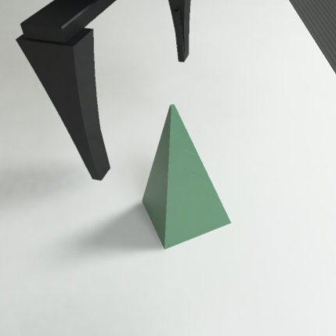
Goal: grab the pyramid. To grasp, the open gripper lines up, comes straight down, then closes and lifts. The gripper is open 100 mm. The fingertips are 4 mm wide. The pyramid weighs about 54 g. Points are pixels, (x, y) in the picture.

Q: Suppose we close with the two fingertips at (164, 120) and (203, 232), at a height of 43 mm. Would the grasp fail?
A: No
